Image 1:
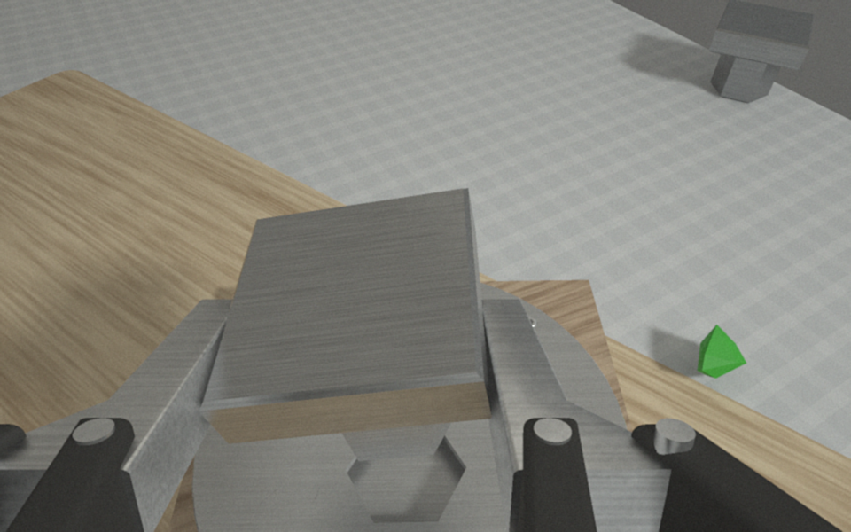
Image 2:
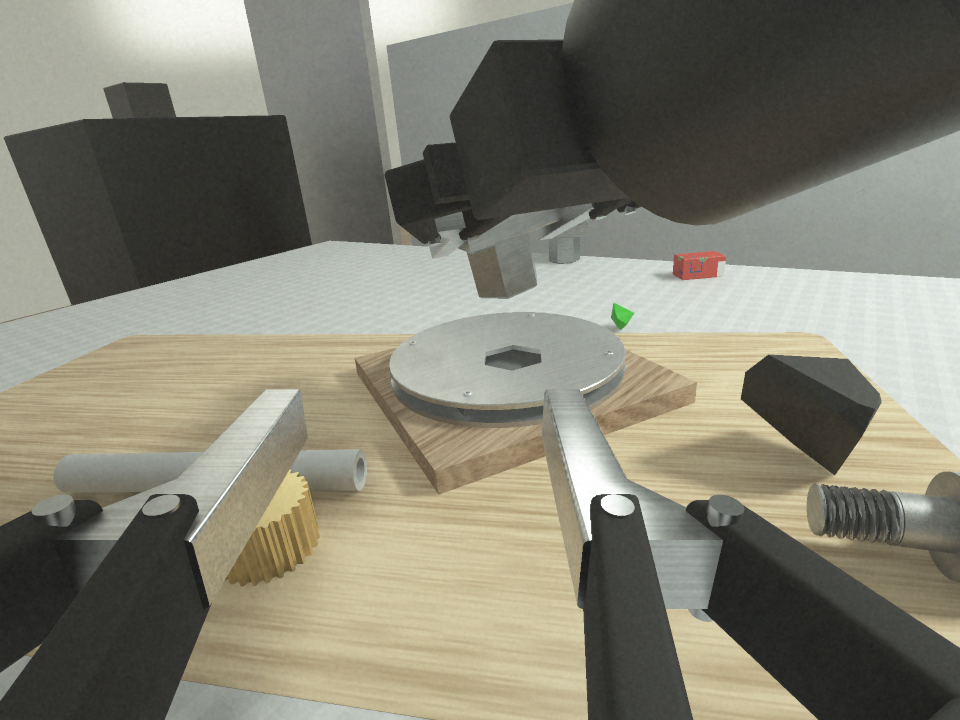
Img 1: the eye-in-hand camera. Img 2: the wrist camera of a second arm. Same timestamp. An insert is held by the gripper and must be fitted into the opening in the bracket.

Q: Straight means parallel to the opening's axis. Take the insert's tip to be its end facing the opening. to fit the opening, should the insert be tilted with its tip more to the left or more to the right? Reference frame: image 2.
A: left
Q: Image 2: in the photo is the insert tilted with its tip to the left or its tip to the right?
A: right
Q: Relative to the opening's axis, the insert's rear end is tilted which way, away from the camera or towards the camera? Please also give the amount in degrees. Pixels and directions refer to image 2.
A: Towards, 5°
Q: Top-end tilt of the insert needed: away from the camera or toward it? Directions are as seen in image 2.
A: The top end needs tilting 5° away from the camera.
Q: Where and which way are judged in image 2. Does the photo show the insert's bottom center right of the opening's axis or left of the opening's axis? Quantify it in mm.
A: Right, 0.1 mm
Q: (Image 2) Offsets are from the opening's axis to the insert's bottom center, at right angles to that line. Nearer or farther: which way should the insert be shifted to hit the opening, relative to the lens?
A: Farther
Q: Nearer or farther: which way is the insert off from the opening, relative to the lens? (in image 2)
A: Nearer
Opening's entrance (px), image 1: (406, 468)
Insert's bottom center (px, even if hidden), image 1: (399, 402)
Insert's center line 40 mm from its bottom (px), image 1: (349, 286)
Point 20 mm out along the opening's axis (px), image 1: (404, 433)
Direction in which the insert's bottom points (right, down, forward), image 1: [0.19, 0.68, 0.71]
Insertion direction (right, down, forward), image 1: [0.00, 0.69, 0.72]
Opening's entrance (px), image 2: (512, 357)
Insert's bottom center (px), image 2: (508, 287)
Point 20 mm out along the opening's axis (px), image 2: (510, 320)
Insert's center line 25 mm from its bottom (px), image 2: (496, 237)
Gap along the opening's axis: 37.4 mm
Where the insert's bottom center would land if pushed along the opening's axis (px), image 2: (512, 358)
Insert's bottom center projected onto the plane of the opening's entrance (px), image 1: (403, 473)
